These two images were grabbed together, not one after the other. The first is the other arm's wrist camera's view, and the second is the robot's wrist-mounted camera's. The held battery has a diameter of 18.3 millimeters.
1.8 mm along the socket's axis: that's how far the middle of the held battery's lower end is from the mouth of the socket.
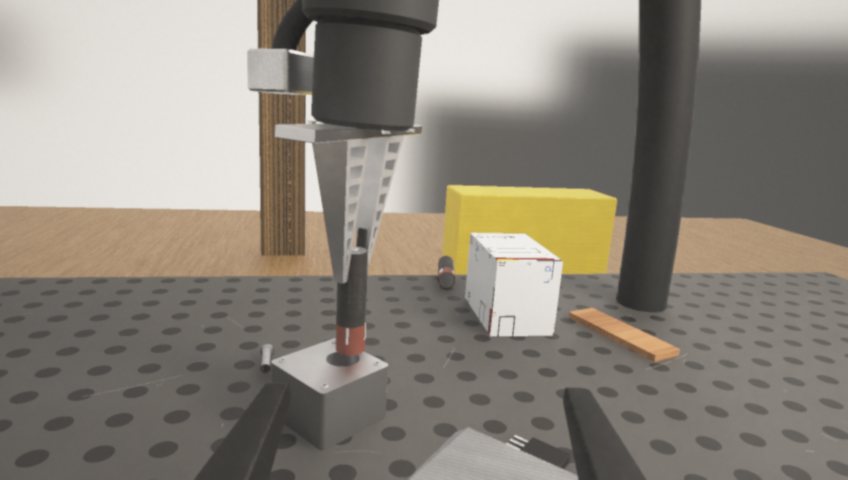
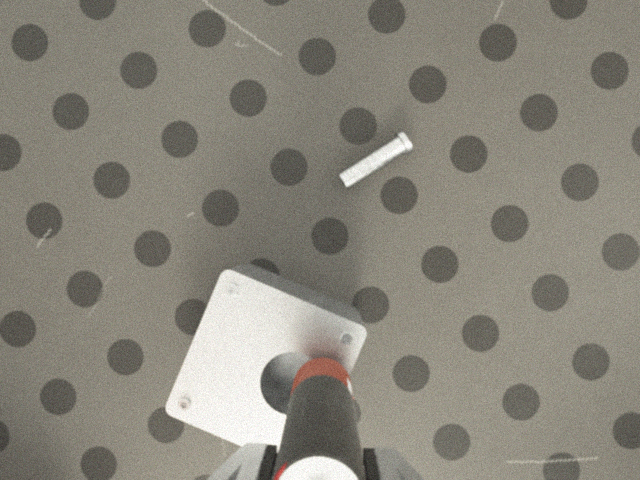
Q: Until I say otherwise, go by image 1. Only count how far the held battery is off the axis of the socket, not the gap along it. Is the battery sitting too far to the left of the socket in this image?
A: No

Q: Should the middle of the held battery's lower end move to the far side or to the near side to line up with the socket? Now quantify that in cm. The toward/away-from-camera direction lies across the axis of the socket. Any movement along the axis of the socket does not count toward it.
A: 0.88 cm to the near side

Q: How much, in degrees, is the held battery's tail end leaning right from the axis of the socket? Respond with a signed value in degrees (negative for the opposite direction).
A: 0.0
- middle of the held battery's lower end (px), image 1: [350, 349]
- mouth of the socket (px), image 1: [342, 358]
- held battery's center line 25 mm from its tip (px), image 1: [351, 312]
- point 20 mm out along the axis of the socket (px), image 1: [343, 328]
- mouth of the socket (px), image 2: [291, 383]
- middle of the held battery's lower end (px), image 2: [322, 385]
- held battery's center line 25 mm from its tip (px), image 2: [321, 416]
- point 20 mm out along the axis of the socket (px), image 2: [286, 406]
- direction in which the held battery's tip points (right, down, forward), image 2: [0.02, -0.02, 1.00]
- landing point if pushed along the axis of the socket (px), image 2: [322, 384]
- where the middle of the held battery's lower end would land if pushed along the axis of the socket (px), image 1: [350, 352]
